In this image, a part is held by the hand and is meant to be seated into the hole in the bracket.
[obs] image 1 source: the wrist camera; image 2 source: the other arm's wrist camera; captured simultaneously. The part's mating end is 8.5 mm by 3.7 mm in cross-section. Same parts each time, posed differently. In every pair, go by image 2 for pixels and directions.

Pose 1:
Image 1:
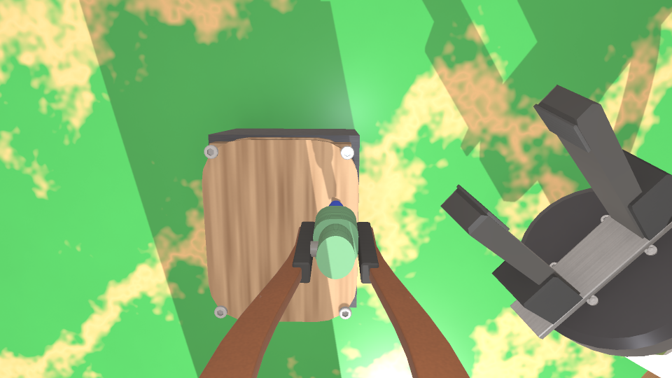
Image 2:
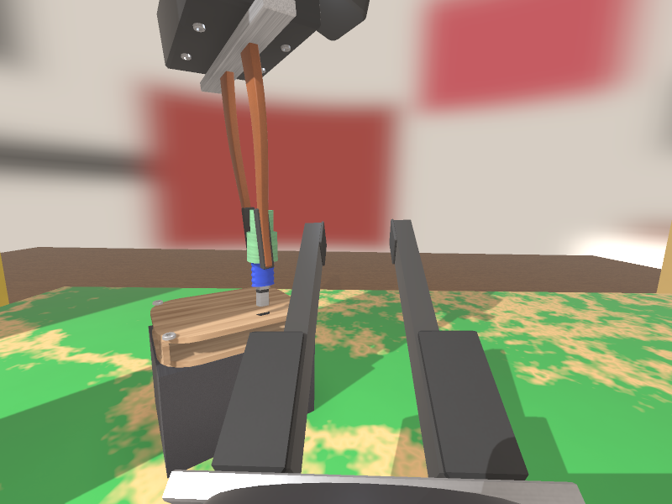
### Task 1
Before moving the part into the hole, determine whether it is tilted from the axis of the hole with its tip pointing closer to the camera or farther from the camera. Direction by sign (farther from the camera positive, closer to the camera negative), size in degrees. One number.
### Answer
0.0
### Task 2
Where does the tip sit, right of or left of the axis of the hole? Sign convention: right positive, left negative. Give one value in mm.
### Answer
0.0
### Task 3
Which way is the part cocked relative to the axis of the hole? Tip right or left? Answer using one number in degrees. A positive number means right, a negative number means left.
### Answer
0.0
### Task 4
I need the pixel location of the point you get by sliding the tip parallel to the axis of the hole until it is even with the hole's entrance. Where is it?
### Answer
(263, 313)
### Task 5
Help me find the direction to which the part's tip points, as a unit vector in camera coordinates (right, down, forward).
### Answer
[-0.02, 0.99, 0.17]

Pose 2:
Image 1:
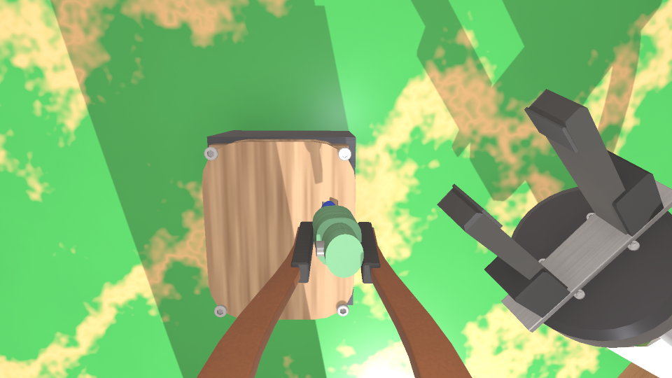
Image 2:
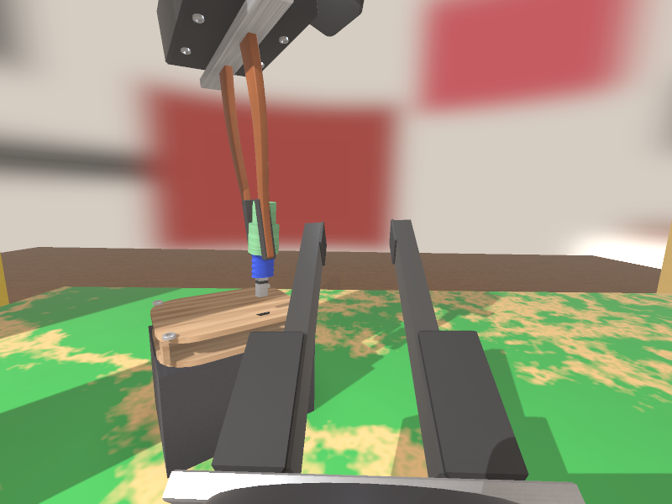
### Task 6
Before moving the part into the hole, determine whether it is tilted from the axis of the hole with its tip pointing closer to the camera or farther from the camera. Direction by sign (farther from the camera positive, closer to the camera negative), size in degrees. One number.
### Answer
4.7
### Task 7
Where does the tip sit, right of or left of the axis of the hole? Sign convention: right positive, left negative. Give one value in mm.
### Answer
-0.7
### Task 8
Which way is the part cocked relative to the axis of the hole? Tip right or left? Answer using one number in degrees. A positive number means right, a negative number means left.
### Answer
-2.4
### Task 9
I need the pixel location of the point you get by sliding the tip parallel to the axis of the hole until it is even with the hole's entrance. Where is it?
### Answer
(262, 311)
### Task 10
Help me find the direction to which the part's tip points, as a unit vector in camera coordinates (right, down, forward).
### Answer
[-0.08, 0.97, 0.23]

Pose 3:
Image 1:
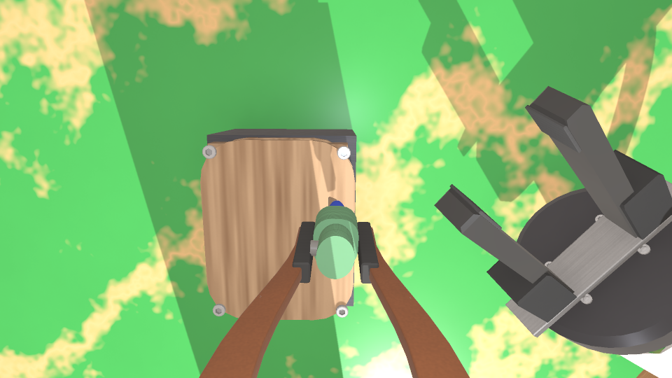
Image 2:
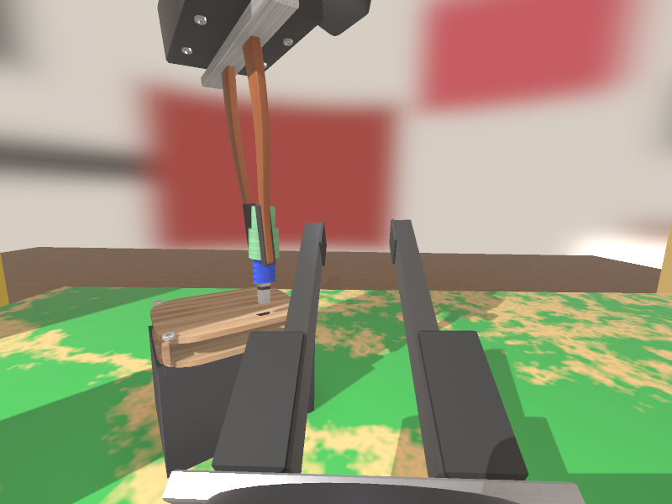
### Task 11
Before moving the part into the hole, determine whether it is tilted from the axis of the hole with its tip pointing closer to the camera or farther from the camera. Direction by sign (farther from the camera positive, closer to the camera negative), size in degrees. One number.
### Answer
-0.1
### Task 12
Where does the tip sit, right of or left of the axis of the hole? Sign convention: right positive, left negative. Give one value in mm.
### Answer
0.9
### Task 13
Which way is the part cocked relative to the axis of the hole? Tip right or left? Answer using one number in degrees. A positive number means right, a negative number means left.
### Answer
0.0
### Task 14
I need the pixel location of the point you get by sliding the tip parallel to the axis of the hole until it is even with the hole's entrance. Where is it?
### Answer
(265, 314)
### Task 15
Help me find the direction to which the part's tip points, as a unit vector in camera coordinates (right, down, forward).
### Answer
[-0.02, 0.99, 0.16]

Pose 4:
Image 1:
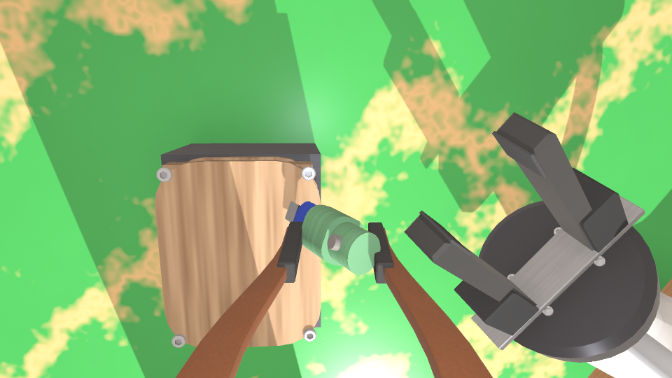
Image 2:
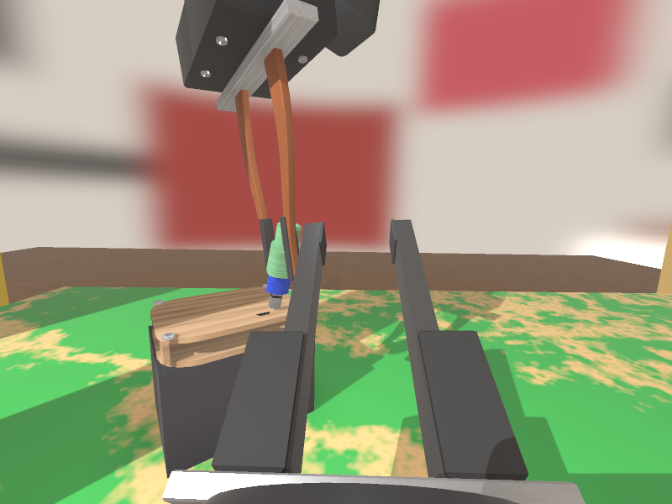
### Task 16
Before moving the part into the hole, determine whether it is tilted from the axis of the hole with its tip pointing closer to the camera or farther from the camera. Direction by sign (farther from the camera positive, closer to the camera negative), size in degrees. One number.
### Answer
21.5
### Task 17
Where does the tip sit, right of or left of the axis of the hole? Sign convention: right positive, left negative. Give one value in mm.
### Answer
6.9
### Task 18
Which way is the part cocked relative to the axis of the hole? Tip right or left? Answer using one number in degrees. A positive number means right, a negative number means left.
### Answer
-8.4
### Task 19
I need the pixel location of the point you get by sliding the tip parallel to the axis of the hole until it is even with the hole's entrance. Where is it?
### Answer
(274, 309)
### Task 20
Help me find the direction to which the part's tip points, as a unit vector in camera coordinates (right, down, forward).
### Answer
[-0.24, 0.85, 0.47]

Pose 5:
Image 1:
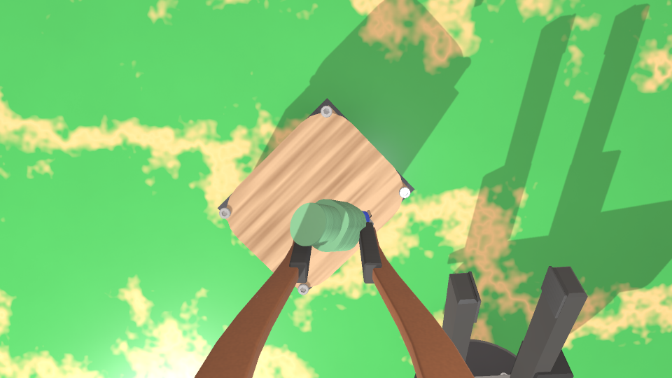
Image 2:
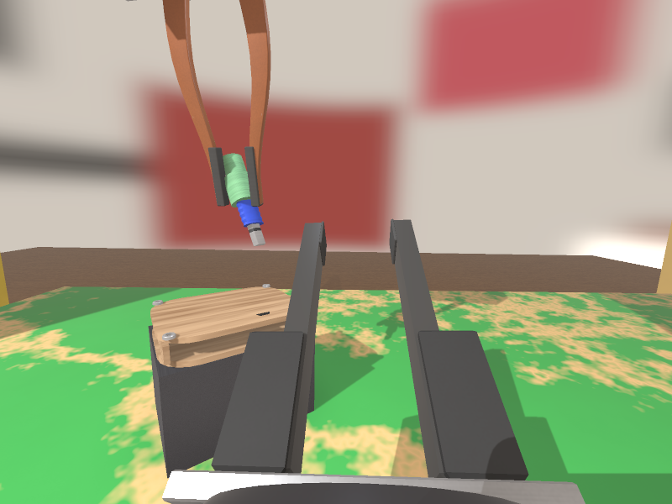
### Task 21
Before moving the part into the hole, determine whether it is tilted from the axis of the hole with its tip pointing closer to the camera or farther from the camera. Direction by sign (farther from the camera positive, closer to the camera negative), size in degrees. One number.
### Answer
-20.6
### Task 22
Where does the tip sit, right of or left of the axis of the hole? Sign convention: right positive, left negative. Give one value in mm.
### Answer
-1.0
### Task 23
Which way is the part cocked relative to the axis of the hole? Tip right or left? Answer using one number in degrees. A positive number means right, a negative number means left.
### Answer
16.6
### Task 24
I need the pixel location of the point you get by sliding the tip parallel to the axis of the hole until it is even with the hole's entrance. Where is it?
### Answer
(262, 311)
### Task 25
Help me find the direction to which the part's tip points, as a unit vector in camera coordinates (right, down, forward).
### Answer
[0.34, 0.93, -0.10]
